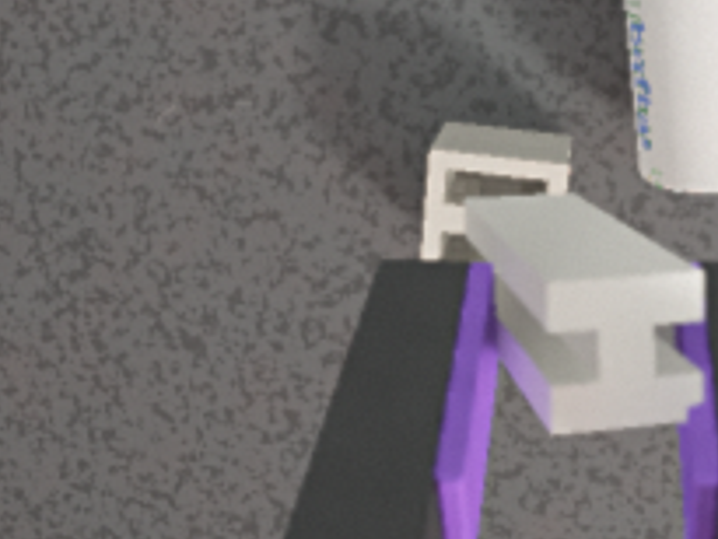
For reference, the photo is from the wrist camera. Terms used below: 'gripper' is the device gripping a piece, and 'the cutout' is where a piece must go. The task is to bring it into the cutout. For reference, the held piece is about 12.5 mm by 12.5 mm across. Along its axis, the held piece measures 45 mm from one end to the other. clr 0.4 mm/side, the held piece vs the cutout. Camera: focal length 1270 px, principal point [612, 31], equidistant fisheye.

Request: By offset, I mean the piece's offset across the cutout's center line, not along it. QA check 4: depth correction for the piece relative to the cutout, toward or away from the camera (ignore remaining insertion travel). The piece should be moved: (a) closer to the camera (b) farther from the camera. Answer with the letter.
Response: b
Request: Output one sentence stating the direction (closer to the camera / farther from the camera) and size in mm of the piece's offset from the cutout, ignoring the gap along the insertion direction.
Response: The piece is 4.4 mm closer to the camera.
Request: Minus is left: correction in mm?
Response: -4.0 mm
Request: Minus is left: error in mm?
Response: 4.0 mm
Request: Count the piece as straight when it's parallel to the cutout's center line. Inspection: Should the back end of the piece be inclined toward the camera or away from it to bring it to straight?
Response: The back end should be inclined 11° away from the camera.
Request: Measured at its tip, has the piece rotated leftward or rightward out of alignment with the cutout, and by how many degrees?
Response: Leftward, 13°
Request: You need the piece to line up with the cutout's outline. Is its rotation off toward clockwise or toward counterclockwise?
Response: It's off toward counterclockwise.
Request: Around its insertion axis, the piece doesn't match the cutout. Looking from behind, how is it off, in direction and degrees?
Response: Counter-clockwise by 6°
